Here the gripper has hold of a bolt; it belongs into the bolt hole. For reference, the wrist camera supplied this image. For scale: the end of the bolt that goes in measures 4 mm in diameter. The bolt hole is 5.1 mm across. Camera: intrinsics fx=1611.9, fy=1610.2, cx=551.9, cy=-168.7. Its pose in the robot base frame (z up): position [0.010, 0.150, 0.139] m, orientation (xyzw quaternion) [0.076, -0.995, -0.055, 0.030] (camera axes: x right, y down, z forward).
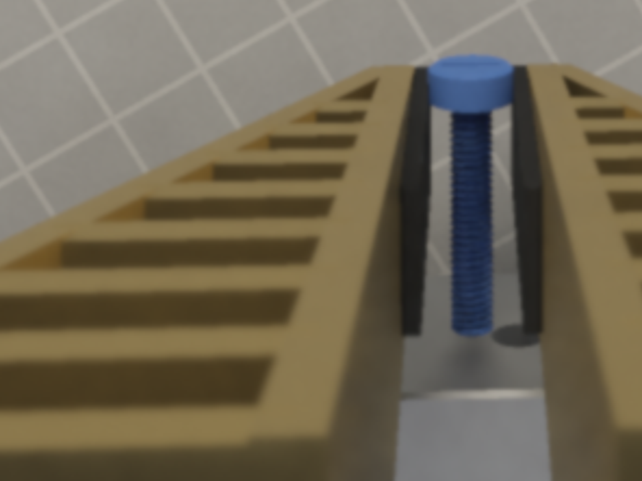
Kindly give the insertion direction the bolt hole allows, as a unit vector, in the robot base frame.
[-0.15, 0.99, 0.00]
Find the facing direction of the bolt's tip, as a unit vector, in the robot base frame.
[-0.15, 0.99, 0.00]
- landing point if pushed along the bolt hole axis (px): [472, 341]
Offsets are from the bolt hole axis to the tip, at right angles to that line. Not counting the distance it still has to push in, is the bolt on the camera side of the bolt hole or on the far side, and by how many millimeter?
On the camera side, 1.2 mm.
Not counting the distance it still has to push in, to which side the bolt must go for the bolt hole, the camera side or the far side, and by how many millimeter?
To the far side, 1.2 mm.
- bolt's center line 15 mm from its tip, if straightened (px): [471, 169]
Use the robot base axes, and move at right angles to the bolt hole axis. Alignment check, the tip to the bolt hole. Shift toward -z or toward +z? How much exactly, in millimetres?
1.1 mm -z
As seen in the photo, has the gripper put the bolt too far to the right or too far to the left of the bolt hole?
It has put it too far to the left.
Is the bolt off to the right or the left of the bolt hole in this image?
The left
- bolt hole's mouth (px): [518, 335]
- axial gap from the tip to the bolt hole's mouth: 1.3 mm
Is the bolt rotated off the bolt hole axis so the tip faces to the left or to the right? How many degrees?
0.0 degrees
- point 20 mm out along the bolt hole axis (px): [518, 125]
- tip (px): [472, 328]
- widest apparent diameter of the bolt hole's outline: 55 px
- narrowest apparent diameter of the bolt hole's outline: 23 px
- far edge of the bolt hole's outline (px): [518, 323]
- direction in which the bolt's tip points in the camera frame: [0.00, 0.99, 0.11]
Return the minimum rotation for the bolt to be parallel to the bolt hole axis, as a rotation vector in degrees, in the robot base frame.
[0, 0, 0]
